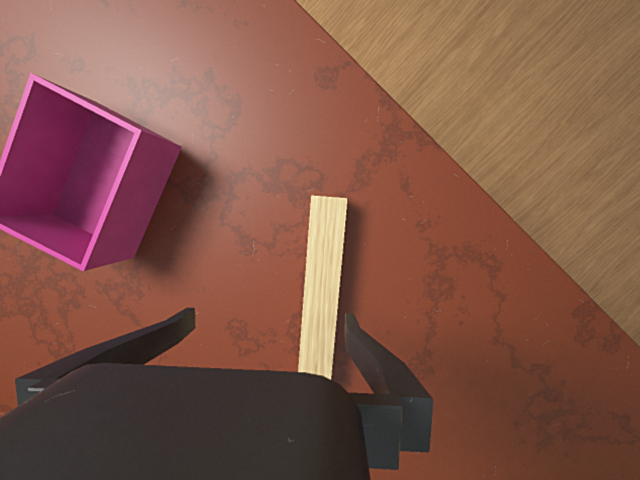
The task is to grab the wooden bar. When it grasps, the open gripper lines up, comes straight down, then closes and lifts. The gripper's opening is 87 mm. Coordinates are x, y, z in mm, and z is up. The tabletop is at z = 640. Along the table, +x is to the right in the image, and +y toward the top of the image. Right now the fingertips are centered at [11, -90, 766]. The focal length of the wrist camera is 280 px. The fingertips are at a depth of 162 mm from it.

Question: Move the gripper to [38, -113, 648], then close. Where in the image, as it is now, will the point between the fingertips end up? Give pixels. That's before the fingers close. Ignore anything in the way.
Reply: [322, 294]

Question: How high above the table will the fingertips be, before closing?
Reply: 8 mm

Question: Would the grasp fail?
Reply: No

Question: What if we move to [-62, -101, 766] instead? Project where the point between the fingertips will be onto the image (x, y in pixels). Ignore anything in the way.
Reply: [148, 336]

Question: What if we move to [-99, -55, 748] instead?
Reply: [104, 254]
